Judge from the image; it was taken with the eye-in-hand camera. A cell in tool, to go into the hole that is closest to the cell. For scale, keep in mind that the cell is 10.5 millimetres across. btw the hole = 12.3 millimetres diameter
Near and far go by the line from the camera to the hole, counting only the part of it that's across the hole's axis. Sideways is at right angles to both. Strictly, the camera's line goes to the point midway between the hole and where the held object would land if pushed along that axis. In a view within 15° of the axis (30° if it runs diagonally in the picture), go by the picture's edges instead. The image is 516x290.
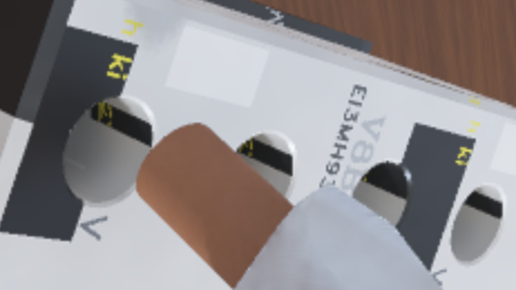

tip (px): [172, 160]
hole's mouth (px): [111, 151]
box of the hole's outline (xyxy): [65, 98, 155, 204]
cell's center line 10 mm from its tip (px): [232, 217]
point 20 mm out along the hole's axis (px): [230, 211]
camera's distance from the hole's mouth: 16.2 cm
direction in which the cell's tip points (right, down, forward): [-0.67, -0.56, 0.49]
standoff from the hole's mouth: 8.4 mm
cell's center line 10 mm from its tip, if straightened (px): [234, 190]
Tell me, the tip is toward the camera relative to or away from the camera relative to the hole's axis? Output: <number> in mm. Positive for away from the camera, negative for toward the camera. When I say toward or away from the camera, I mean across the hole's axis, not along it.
0.9
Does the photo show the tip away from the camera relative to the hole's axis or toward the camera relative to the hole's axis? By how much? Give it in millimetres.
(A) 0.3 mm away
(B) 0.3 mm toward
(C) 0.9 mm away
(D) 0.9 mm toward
C
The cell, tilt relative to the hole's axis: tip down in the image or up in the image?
up
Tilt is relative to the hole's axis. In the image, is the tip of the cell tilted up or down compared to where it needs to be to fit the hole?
up
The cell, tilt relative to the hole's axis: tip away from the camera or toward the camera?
toward
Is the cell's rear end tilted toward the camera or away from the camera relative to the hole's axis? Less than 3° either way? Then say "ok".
away
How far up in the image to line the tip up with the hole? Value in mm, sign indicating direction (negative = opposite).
-2.1
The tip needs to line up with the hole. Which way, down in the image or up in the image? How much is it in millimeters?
2.1 mm down
